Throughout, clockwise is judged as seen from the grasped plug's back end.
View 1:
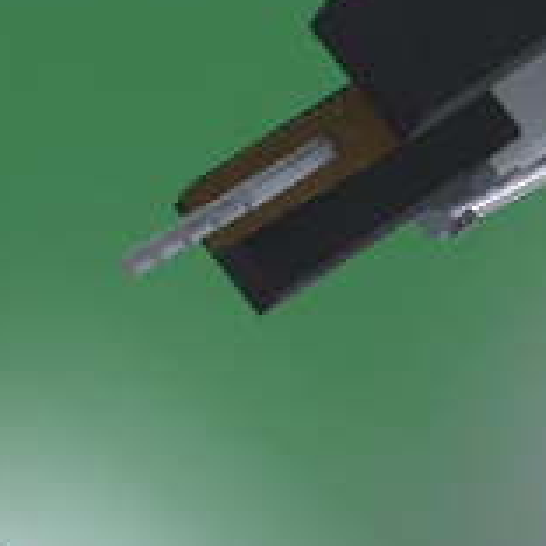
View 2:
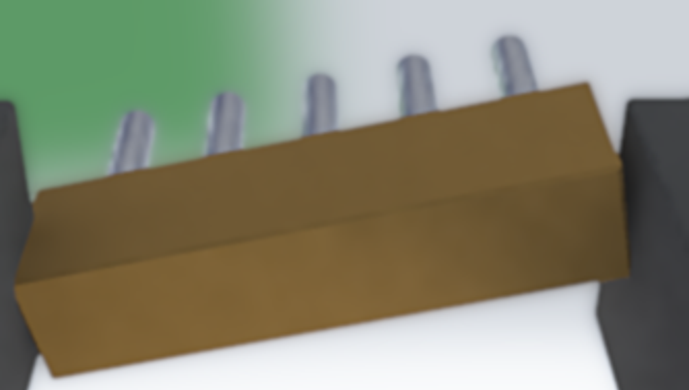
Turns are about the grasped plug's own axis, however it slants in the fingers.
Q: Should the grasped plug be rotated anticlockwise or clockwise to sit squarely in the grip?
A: Clockwise
